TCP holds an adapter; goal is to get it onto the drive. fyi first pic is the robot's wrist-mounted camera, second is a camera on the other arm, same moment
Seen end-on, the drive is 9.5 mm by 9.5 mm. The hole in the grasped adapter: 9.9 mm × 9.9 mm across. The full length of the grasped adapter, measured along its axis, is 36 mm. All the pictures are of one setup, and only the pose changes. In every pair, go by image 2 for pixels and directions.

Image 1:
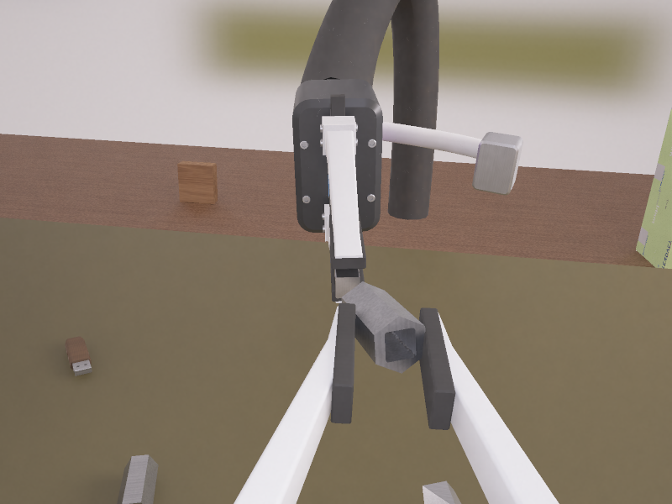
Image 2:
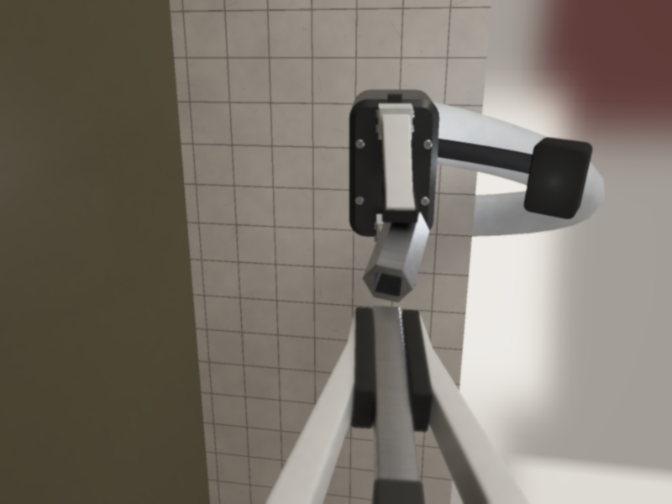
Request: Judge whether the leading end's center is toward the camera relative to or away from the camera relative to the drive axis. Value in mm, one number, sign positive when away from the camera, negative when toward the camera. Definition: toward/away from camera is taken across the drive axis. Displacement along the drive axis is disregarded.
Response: -5
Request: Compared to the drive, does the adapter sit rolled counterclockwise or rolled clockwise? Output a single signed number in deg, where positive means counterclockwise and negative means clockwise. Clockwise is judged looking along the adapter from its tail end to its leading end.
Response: 1.3
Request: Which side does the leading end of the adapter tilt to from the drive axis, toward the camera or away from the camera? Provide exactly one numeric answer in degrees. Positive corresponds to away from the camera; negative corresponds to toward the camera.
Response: 12.0
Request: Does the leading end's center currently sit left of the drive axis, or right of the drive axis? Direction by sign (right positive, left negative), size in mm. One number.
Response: 2
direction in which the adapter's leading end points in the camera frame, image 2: [-0.28, 0.61, -0.74]

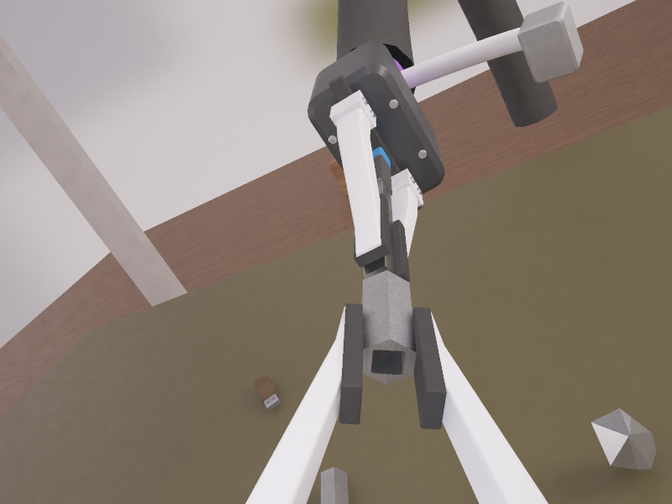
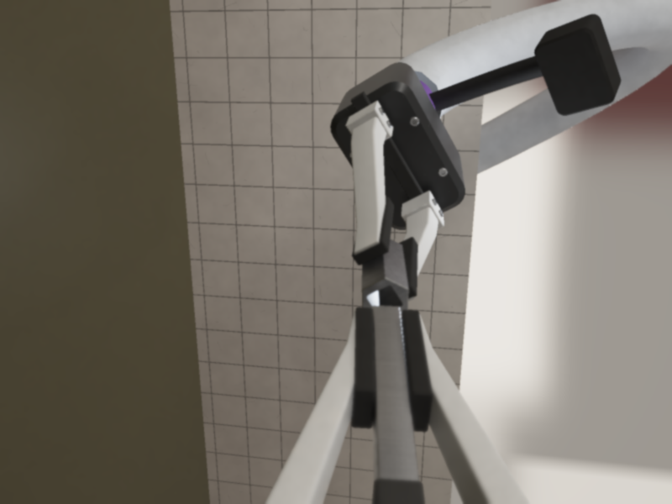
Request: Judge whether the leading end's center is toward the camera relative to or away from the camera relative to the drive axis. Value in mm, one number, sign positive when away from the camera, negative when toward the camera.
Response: -2
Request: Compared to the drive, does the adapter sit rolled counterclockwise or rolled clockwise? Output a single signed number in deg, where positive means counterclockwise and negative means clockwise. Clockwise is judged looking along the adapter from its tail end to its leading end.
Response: -34.2
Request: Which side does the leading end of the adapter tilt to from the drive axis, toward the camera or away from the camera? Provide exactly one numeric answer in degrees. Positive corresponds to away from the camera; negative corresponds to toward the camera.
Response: 0.0
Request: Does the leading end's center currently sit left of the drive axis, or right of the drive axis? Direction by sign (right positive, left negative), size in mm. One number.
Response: 0
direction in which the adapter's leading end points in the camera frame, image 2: [-0.04, 0.44, -0.90]

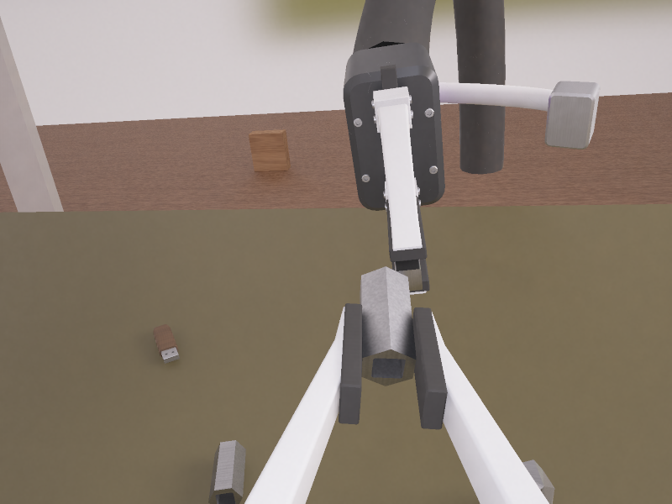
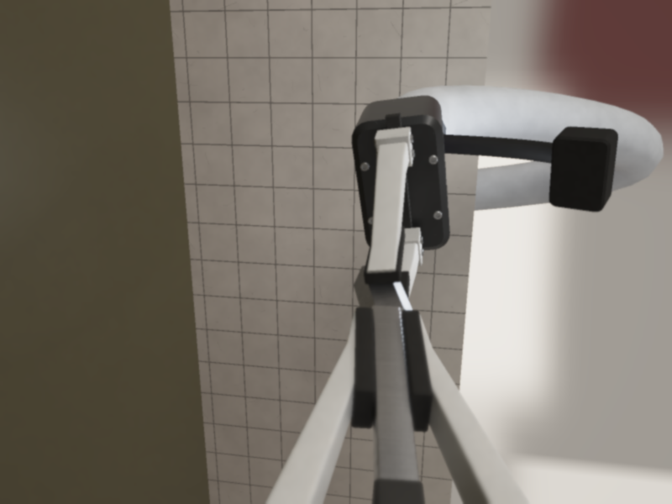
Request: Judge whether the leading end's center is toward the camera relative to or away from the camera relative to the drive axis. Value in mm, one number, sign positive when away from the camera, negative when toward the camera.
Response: 10
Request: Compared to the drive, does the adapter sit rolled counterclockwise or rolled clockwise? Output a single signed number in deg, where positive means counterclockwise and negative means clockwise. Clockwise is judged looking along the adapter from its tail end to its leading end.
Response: -11.0
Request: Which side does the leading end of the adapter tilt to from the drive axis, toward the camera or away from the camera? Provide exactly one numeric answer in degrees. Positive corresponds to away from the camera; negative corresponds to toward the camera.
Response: 1.4
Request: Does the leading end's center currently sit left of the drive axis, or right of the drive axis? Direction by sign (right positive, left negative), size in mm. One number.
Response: 3
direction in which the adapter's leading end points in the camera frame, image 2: [0.11, 0.44, -0.89]

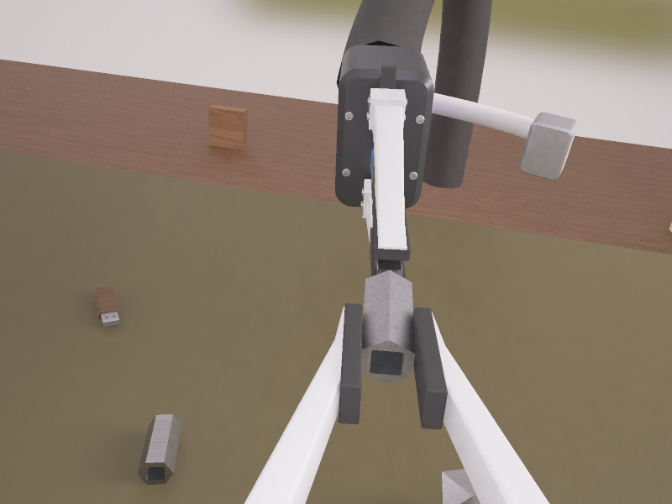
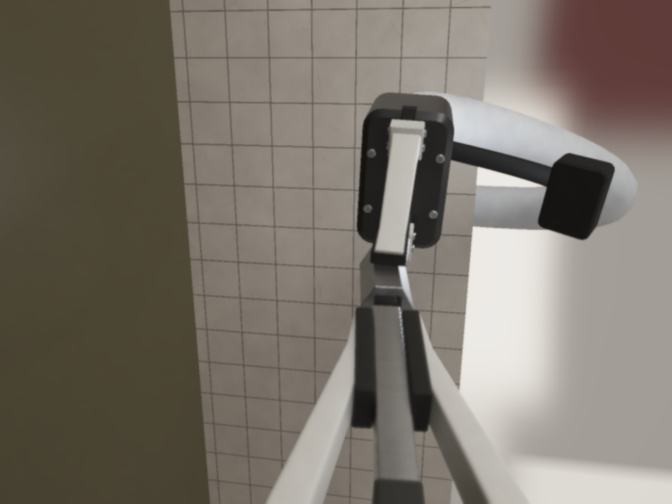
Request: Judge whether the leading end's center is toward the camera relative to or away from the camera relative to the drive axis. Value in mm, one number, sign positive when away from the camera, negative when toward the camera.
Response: 1
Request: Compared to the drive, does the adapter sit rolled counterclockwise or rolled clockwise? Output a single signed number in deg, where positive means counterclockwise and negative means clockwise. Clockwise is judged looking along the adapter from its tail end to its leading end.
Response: 0.0
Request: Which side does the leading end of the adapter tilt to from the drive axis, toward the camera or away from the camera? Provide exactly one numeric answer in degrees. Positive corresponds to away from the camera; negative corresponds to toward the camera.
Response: -2.2
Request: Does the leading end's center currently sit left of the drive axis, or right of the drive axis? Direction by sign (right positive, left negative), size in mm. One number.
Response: 1
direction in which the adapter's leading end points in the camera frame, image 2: [-0.03, 0.40, -0.92]

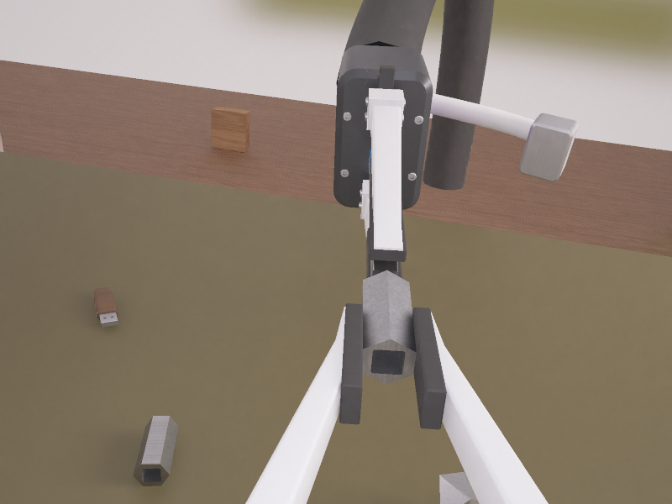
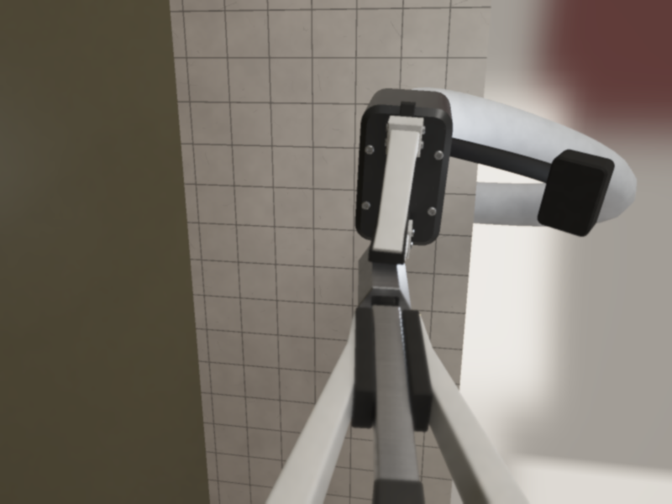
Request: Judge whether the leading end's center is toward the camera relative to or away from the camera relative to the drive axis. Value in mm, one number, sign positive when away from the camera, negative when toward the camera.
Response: 0
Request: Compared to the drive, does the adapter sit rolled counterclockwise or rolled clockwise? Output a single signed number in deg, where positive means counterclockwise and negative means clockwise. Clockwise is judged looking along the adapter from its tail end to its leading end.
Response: 0.0
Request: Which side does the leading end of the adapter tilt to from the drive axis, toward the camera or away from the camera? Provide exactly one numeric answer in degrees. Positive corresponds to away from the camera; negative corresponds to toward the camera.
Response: 0.0
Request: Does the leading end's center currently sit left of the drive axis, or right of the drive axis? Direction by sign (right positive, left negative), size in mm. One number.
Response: 0
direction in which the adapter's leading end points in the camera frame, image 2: [-0.04, 0.44, -0.90]

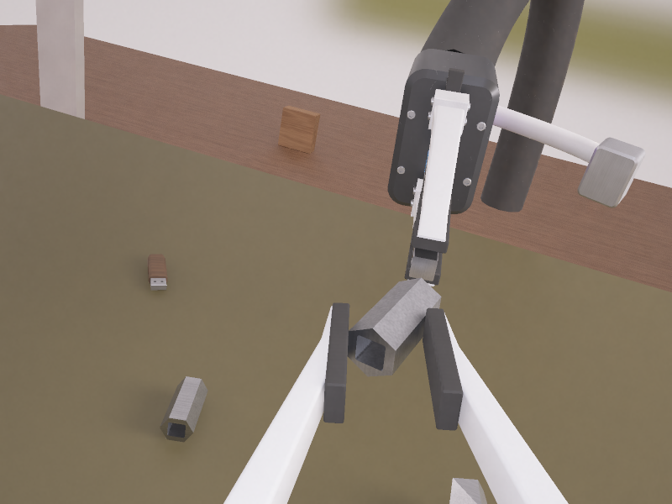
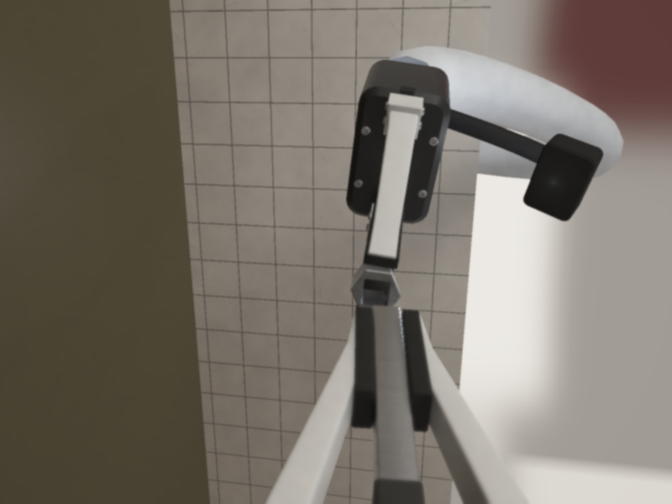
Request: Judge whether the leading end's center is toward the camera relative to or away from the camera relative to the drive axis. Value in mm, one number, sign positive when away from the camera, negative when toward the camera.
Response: 0
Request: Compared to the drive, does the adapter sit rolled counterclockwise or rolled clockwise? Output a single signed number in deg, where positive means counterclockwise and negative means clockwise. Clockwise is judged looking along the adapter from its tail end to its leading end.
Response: 4.0
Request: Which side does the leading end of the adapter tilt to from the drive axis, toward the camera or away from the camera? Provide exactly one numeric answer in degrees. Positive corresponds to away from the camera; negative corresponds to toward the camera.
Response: -20.4
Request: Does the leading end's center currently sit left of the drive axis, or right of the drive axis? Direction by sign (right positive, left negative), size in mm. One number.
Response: -3
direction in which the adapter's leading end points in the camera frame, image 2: [-0.05, 0.10, -0.99]
